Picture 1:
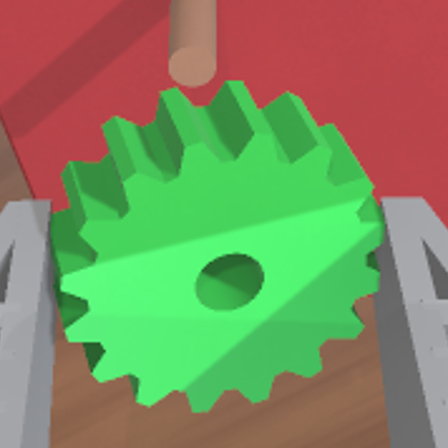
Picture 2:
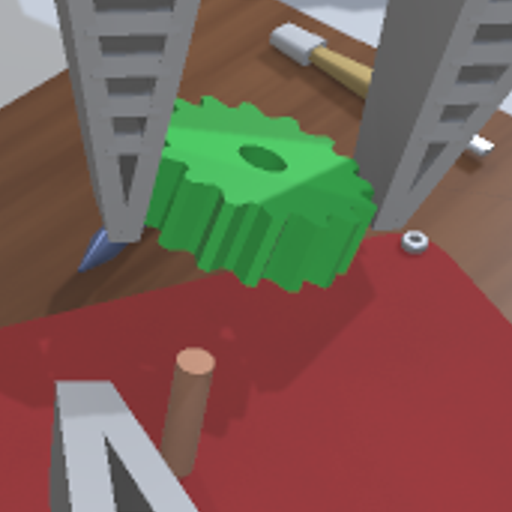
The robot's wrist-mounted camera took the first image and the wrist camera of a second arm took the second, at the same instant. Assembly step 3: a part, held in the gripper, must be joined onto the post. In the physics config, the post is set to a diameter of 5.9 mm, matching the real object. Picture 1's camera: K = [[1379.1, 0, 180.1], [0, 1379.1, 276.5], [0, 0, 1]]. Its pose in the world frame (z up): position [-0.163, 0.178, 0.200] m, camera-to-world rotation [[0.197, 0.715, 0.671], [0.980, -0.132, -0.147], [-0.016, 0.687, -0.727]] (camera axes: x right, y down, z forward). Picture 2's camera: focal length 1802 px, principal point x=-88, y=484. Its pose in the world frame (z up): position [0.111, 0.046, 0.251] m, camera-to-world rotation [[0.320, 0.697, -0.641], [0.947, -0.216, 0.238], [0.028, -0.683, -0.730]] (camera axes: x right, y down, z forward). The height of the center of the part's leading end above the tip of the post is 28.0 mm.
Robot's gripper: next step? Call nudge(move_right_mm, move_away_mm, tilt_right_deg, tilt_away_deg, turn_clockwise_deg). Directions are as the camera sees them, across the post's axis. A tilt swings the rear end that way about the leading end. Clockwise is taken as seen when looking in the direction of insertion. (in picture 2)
nudge(-1.8, 0.3, -11, -11, 0)
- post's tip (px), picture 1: x=192, y=66
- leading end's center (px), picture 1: x=204, y=224
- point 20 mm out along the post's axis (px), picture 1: x=190, y=170
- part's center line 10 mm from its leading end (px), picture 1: x=227, y=278
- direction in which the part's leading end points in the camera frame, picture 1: [-0.23, -0.58, 0.78]
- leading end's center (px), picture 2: x=235, y=222
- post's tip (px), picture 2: x=195, y=361
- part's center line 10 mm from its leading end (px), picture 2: x=260, y=162
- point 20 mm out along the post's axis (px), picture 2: x=214, y=261
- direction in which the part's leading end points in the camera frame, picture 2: [-0.25, 0.76, 0.60]
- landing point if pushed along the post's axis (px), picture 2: x=206, y=364
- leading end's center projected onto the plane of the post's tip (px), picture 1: x=205, y=73
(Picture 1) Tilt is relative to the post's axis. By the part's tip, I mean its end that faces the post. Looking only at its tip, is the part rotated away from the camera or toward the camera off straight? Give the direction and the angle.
Away from the camera, 6.5°
